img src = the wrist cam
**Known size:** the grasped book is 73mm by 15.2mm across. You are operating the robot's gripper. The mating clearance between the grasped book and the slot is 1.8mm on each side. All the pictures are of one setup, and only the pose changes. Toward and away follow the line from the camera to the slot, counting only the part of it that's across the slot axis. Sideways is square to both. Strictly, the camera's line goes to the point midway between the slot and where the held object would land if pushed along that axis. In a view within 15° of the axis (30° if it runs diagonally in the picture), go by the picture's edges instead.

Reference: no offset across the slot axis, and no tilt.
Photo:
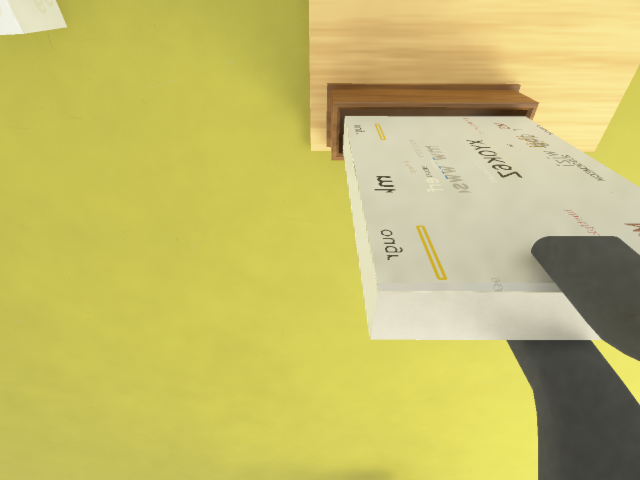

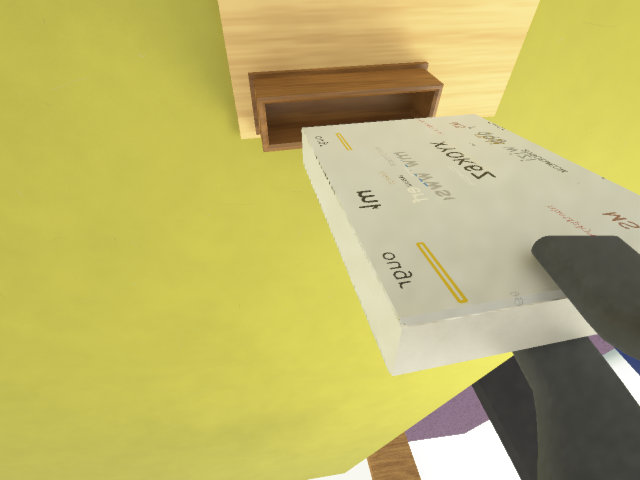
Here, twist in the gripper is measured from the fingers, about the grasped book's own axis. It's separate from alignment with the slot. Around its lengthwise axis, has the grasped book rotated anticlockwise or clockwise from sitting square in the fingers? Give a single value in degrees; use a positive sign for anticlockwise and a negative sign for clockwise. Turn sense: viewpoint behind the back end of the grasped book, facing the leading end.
0.8

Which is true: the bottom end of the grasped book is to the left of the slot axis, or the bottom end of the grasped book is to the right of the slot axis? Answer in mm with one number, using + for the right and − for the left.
8.2

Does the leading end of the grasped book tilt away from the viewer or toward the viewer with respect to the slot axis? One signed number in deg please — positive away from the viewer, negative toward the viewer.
7.1

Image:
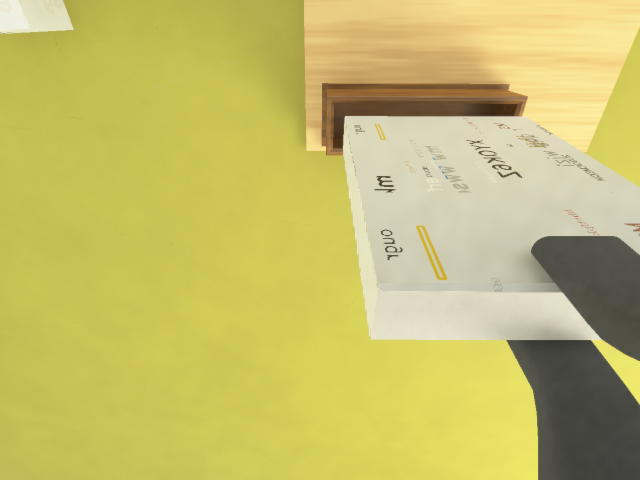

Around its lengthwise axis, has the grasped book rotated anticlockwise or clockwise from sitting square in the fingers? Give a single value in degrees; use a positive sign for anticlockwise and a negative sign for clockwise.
0.0

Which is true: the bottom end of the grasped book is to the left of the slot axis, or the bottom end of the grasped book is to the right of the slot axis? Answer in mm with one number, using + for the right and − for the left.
2.4

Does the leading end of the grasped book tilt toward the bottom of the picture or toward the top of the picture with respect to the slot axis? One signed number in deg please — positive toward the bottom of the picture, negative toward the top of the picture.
-5.4

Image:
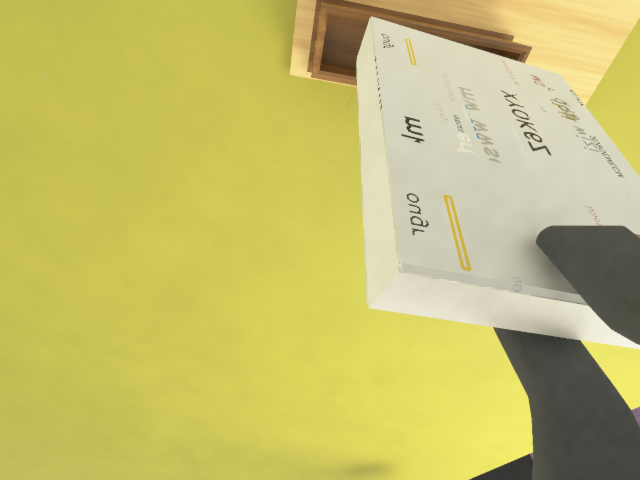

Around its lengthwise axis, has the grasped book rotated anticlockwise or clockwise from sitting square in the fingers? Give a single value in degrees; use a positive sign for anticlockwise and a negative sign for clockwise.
-14.5

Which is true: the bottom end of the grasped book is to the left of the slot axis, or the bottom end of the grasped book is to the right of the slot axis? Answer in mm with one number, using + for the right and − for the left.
11.2

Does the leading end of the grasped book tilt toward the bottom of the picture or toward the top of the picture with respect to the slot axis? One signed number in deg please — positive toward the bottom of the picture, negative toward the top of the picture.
-16.3

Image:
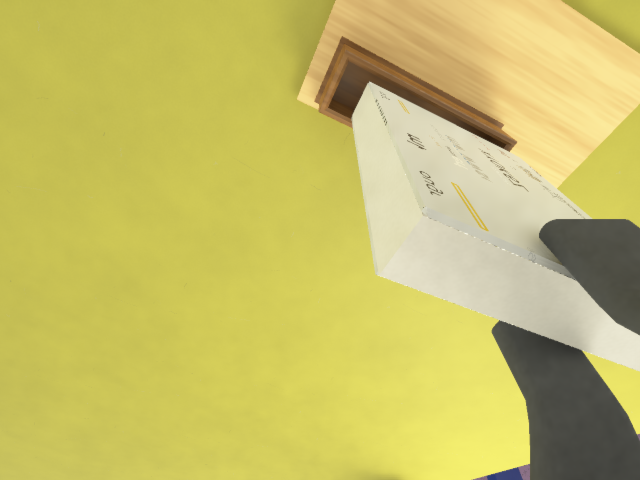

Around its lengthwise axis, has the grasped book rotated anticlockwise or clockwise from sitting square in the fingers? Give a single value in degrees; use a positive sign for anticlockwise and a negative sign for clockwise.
-23.6

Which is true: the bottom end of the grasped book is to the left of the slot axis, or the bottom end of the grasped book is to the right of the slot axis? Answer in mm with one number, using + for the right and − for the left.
7.4

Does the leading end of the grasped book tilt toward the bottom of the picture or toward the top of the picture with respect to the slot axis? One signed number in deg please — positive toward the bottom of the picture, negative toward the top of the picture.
0.0

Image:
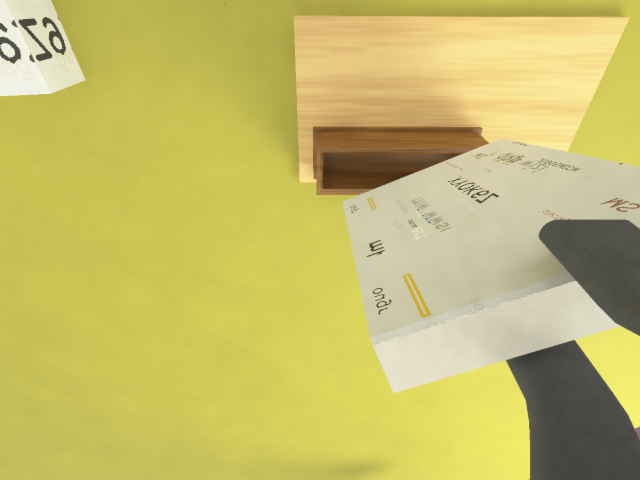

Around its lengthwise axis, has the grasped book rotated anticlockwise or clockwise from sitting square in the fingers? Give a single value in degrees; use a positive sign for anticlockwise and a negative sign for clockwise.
22.8

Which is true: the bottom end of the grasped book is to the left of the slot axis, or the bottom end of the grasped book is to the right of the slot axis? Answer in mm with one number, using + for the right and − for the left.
6.0

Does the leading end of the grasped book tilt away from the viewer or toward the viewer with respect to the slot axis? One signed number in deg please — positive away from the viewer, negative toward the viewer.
12.4

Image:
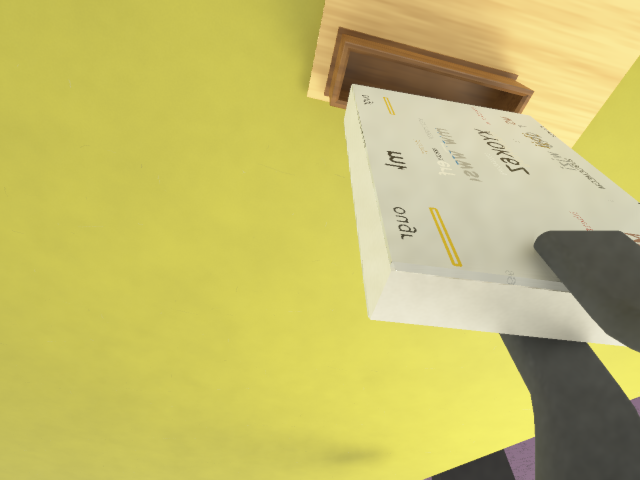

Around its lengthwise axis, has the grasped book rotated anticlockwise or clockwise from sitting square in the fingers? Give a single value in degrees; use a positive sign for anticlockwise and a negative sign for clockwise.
-9.2

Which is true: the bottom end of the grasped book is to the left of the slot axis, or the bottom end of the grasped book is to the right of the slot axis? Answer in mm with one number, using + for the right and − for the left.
-0.3

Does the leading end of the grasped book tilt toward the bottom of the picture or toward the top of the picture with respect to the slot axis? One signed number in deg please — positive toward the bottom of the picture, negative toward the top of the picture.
-2.3

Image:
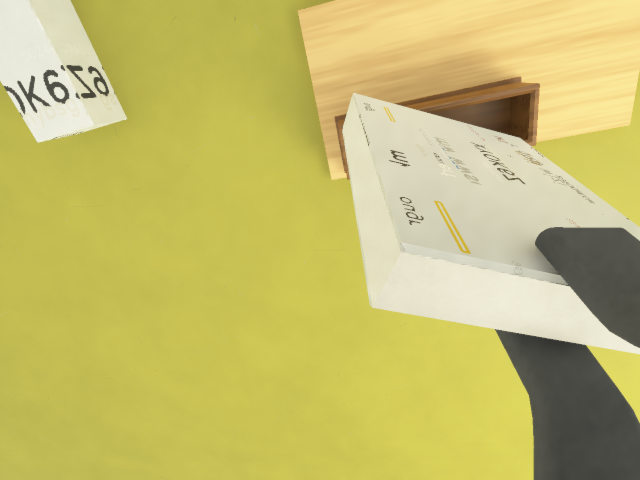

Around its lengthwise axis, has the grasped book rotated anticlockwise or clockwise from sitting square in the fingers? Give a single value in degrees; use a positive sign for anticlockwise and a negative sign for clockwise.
-13.9

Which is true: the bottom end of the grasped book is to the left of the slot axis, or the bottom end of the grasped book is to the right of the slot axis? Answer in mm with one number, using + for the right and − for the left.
-3.7

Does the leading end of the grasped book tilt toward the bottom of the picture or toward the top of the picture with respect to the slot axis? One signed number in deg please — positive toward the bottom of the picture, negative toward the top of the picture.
-10.7
